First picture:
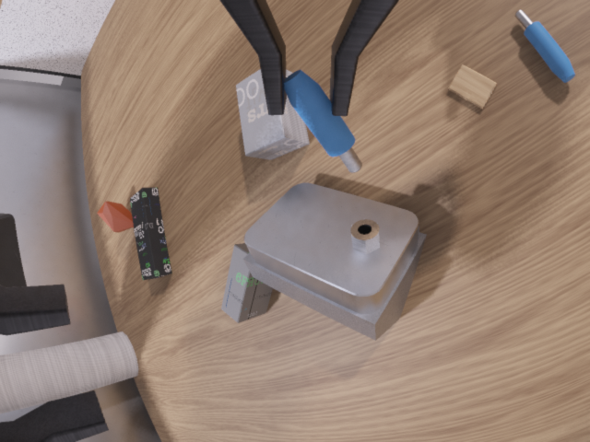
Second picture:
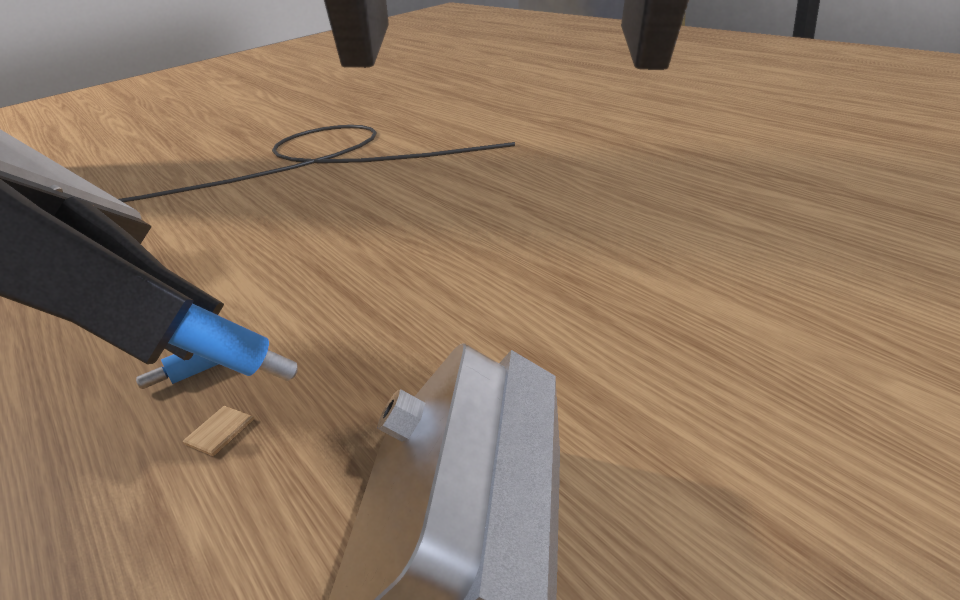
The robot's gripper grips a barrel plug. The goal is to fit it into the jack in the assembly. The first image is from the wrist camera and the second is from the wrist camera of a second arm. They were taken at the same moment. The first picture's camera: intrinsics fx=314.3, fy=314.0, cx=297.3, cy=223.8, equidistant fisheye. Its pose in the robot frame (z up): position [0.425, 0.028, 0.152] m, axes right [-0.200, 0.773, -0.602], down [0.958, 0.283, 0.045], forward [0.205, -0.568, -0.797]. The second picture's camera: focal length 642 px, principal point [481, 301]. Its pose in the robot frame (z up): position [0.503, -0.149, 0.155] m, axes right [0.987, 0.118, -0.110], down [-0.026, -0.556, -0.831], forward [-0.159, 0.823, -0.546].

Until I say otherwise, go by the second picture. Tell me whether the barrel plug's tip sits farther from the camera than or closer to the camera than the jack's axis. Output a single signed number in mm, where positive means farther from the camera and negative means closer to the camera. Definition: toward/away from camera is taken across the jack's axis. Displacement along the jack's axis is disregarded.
+1

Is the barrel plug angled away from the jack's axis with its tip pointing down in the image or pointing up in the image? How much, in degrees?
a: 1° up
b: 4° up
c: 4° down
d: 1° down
b

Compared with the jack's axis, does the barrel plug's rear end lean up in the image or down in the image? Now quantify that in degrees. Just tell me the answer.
4° down

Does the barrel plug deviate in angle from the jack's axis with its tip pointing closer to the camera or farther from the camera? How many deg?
21° farther
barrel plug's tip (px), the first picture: [356, 168]
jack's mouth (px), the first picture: [364, 229]
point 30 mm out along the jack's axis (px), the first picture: [357, 168]
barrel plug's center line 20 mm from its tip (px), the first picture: [327, 125]
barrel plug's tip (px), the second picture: [293, 372]
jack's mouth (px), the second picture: [388, 408]
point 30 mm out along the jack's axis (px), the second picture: [291, 356]
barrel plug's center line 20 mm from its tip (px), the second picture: [225, 342]
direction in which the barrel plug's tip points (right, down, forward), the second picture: [0.70, 0.44, 0.57]
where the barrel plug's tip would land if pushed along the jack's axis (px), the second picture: [382, 419]
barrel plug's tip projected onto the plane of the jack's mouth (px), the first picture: [363, 223]

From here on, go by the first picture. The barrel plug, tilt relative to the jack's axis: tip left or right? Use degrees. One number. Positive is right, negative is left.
+22
